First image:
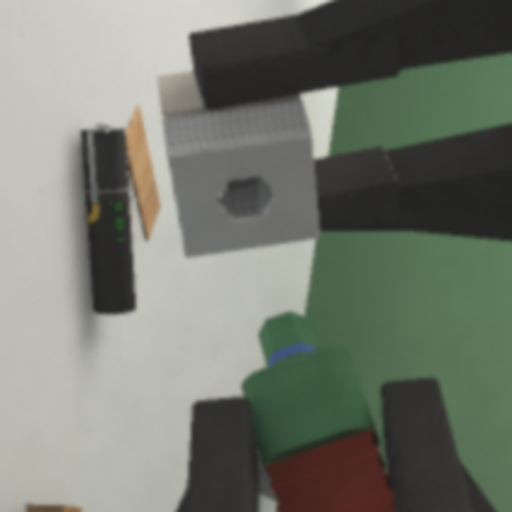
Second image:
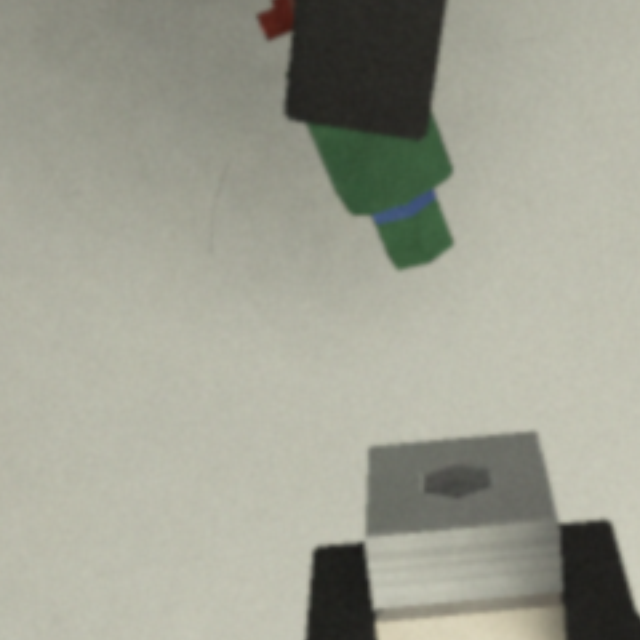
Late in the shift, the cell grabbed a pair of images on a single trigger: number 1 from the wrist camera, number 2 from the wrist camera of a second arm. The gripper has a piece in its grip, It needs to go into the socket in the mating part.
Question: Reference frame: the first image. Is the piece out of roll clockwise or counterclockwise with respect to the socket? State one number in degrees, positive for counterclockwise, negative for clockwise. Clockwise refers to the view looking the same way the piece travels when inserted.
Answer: 12
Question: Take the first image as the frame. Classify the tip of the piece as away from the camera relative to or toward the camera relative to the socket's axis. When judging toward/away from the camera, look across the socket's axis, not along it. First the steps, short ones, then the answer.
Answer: The first image: tip at [282, 324], socket at [246, 199]
The second image: tip at [421, 252], socket at [456, 478]
Let g be the gap along the axis, d the offset away from the first image's camera, and s the offset to the right in the first image
s ≈ 1.5 mm
In the first image it looks 18.1 mm out along the axis: 0.62 g + 0.79 d - 0.01 s = 18.1
In the second image it looks 23.5 mm out along the axis: 0.89 g - 0.03 d - 0.46 s = 23.5
Solving: g = 27.2 mm, d = 1.6 mm
Final answer: away
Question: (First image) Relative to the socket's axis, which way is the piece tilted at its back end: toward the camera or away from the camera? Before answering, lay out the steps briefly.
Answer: Tip at [282, 324]
20 mm back along its center line: [320, 450]
If it were straight, that would be at [304, 431]
The difference has a component of 26.3 px away from the camera
At about 4.89 px/mm, that's 26.3 / 4.89 = 5.4 mm
Its back end leans asin(5.4 / 20) = 16° that way, so its tip points toward the camera
Final answer: away
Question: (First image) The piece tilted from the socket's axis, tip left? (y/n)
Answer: yes
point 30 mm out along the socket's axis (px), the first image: [273, 332]
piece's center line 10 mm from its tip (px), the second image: [386, 164]
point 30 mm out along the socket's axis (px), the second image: [432, 221]
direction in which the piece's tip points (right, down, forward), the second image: [0.34, 0.78, 0.53]
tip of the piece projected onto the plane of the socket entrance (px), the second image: [444, 485]
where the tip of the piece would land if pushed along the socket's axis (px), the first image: [257, 205]
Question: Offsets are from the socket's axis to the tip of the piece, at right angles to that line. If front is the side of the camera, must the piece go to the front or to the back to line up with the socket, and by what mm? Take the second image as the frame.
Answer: To the back, 1.6 mm.
